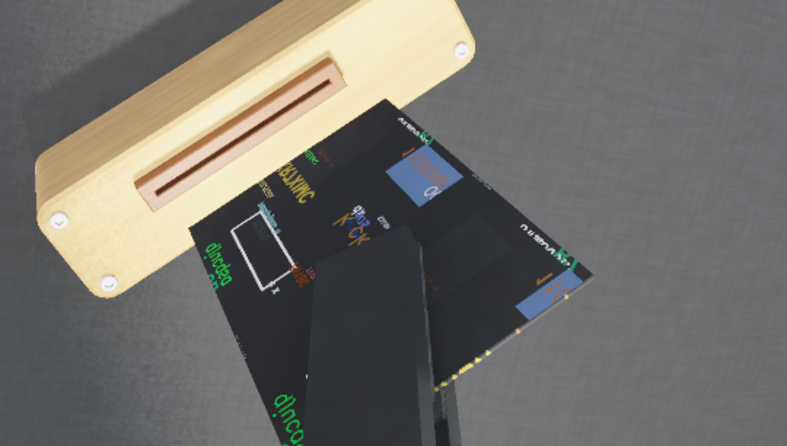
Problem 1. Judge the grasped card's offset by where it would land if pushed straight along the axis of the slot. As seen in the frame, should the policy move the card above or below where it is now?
Below
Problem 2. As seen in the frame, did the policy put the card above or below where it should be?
Above
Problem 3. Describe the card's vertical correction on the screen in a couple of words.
Move it down
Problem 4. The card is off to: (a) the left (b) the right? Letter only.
b
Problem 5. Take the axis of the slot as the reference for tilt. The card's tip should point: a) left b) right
b
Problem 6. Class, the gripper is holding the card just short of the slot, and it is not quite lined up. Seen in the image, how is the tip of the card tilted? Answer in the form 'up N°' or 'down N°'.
up 3°
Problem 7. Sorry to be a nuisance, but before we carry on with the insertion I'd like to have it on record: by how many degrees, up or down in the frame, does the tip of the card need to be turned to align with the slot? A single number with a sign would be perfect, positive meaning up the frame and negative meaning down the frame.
-3°
